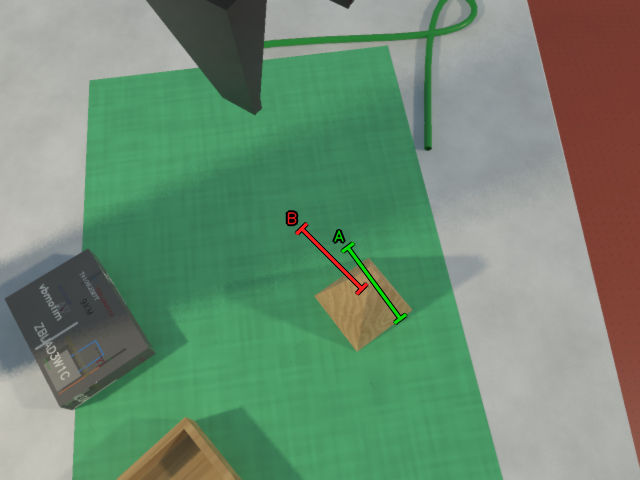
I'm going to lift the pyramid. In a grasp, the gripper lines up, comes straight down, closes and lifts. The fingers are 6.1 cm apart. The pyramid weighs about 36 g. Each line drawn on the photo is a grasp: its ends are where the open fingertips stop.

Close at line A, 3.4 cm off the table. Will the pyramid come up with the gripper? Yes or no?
Yes
